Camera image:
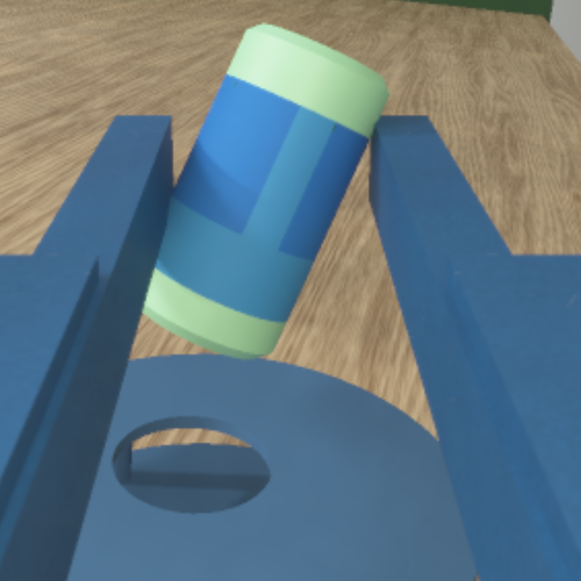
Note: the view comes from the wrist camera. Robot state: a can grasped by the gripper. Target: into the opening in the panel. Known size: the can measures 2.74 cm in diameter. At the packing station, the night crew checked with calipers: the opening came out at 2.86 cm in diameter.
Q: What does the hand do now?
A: Tilt the can's back end 20.0° to the left and 12.3° toward the viewer, pivoting on its bottom. Shift the can 1 mm to the right and 1 mm toward the viewer. Then slide it straight in.
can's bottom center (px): (197, 326)
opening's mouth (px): (193, 460)
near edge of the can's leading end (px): (201, 346)
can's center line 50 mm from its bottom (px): (317, 64)

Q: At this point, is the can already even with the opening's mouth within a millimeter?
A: no
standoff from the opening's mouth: 26 mm
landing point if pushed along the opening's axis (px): (187, 458)
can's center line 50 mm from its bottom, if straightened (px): (220, 41)
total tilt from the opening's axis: 23.4°
